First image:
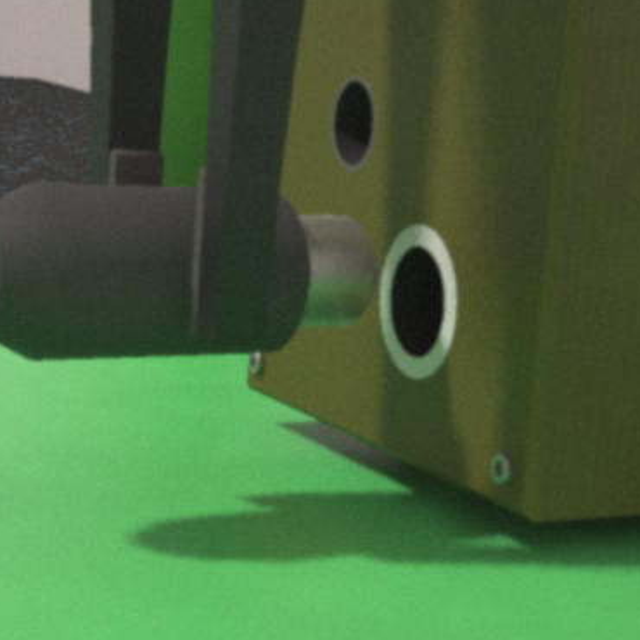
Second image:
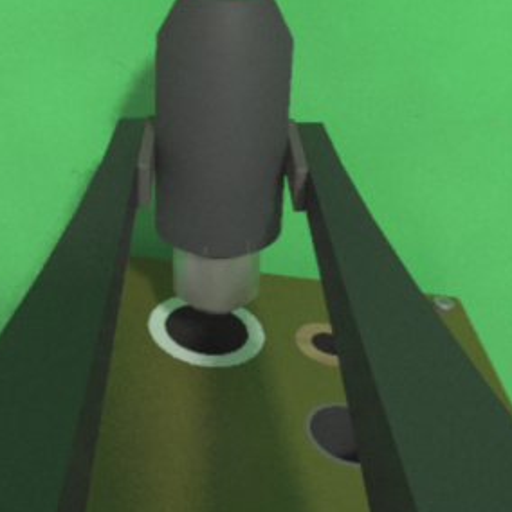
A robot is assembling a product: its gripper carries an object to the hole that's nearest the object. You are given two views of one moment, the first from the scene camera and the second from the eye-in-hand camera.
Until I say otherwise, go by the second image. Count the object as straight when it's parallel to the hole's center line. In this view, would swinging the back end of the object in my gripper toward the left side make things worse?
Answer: Yes
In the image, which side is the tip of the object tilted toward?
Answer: Right
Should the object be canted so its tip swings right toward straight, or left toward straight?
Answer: Left
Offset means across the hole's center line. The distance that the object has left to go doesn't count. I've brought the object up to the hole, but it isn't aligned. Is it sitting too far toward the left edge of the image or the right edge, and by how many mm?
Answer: The right edge, 0.6 mm
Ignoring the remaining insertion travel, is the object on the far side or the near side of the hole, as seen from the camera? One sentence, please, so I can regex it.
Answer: It is on the near side.
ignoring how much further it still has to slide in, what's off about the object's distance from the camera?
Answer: it's too close
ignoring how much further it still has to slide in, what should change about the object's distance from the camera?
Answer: make it farther
